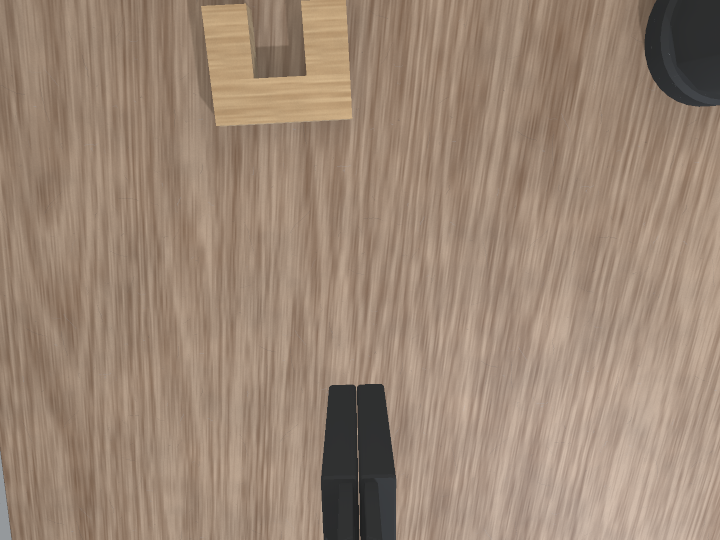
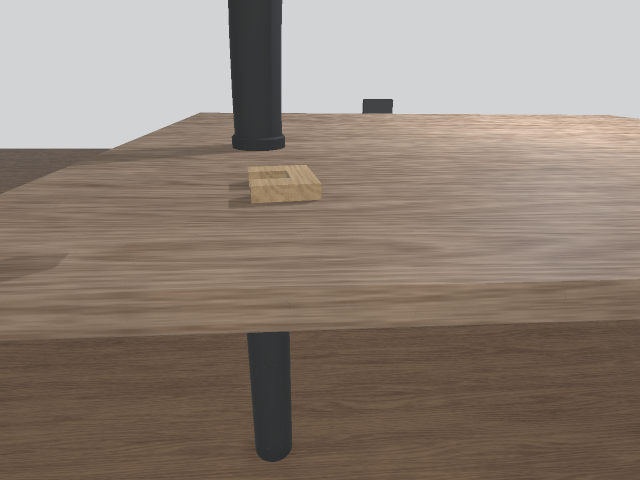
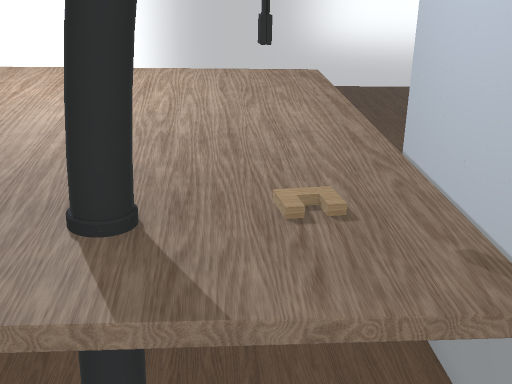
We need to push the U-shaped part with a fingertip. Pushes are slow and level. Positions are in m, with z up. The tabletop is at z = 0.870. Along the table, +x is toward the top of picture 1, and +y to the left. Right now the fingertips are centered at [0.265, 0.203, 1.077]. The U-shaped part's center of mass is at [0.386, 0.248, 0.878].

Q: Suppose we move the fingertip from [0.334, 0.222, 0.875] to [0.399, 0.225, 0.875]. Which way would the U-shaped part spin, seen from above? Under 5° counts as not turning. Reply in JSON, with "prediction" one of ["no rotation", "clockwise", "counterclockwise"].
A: {"prediction": "counterclockwise"}
